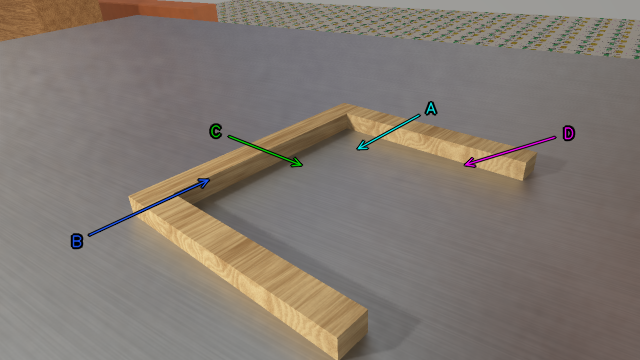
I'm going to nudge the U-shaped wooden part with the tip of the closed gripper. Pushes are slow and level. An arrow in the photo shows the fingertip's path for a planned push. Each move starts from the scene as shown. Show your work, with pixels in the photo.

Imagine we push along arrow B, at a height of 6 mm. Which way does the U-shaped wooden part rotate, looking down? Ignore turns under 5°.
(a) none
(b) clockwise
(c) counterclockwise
Center of mass: (314, 171)
Path: (89, 235) to (207, 180)
Looking along the push, its line passes 36 mm left of the center of mass.
Pushing on the left turns it clockwise.
Answer: b

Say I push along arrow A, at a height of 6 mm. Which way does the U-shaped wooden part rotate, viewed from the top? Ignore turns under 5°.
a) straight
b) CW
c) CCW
Center of mass: (314, 171)
Path: (419, 115) to (358, 148)
Looking along the push, its line passes 2 mm left of the center of mass.
That leaves almost no lever to turn it.
Answer: a
